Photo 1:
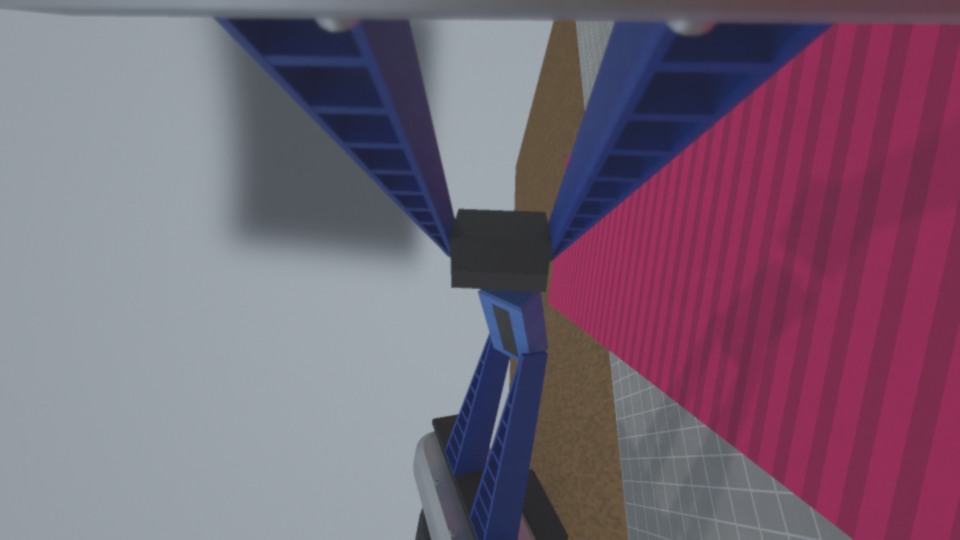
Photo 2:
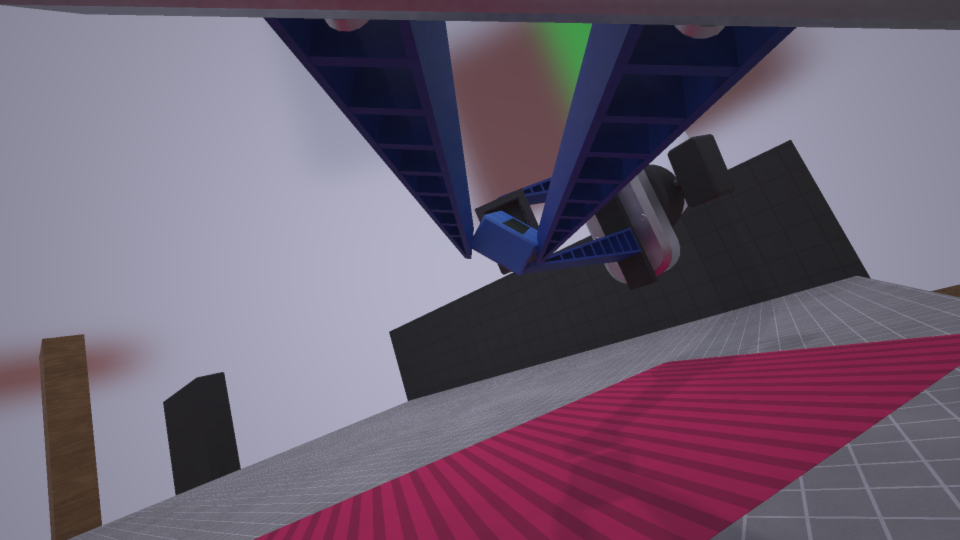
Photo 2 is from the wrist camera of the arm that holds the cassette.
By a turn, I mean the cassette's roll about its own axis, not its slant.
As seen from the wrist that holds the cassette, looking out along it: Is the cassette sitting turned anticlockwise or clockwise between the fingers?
clockwise

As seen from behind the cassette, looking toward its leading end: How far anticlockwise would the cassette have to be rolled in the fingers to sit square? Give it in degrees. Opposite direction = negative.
25

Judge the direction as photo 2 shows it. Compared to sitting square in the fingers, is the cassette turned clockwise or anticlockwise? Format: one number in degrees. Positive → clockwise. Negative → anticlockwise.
25
